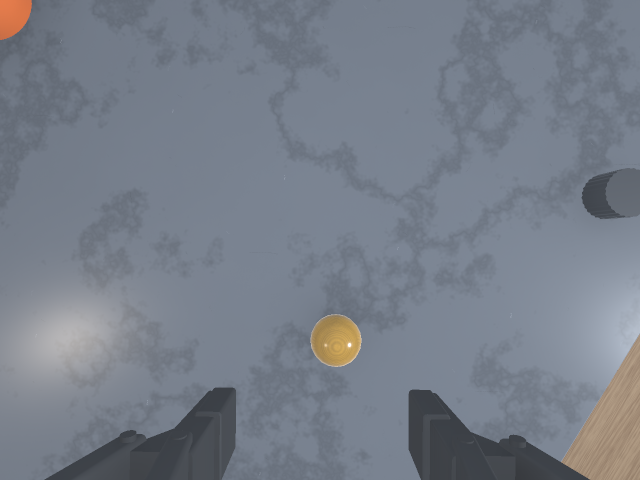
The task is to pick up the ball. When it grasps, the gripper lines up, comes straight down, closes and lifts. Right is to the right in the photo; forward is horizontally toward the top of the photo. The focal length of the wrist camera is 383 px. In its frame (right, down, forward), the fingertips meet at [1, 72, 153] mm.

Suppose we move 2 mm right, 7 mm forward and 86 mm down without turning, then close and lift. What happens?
It's held firmly, and lifts cleanly.

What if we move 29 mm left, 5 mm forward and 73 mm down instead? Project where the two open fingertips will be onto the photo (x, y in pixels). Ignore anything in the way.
[215, 351] and [332, 353]

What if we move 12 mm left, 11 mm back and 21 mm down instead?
[221, 421] and [372, 422]

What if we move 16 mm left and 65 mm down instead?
[234, 366] and [355, 367]
